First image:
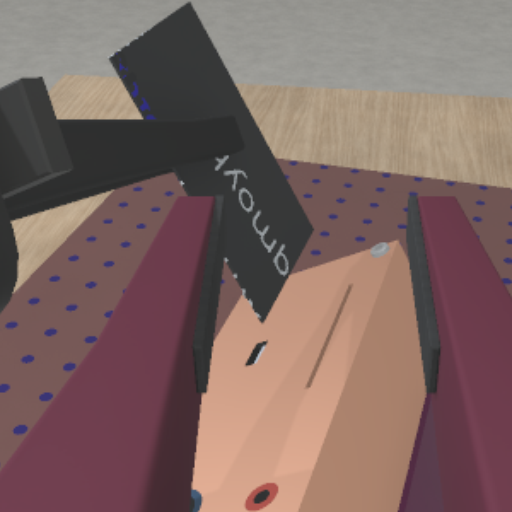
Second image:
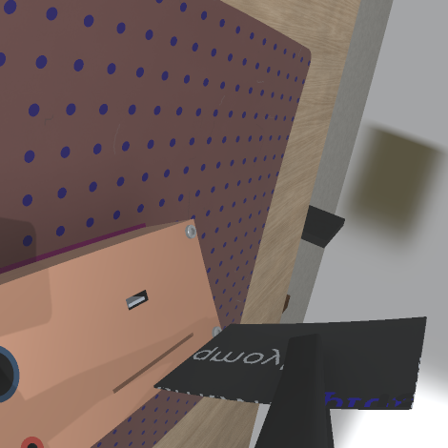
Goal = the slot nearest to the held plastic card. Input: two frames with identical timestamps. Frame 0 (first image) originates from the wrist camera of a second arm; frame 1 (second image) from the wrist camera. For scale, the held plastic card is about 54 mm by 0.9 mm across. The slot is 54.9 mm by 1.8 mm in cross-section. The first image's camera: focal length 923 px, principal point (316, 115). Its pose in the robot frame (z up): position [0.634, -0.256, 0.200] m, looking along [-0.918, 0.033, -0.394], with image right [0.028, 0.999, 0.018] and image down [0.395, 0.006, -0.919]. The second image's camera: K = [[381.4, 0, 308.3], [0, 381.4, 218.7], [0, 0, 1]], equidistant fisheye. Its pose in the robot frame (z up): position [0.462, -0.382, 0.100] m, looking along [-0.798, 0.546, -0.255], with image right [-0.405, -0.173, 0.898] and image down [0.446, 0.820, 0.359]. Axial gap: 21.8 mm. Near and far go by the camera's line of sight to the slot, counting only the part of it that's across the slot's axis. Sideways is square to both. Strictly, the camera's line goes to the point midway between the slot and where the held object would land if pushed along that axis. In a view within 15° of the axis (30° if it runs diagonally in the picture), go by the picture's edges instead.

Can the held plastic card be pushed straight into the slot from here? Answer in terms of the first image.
No. Move the held plastic card 2 mm right and 4 mm towards the camera. Then push it straight in.

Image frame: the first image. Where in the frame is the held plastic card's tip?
(290, 273)

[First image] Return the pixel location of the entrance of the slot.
(331, 331)

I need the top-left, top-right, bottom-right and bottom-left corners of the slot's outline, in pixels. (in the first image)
(348, 285), (353, 284), (310, 386), (305, 387)

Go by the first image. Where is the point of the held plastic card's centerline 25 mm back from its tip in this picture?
(252, 205)

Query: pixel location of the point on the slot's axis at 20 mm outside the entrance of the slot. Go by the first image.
(301, 278)

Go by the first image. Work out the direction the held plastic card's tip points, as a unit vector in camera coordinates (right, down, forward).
[0.45, 0.86, 0.23]

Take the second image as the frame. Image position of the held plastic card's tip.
(196, 352)

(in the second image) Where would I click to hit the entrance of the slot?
(157, 360)

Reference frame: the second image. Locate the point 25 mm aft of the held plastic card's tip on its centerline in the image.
(249, 355)

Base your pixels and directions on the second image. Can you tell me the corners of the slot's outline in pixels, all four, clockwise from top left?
(113, 389), (192, 332), (193, 335), (115, 393)

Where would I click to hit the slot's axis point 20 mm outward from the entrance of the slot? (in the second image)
(192, 364)

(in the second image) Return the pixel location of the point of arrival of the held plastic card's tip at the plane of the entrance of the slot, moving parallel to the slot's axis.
(158, 348)

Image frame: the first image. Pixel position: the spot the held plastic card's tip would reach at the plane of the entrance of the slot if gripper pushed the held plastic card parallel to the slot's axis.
(321, 330)
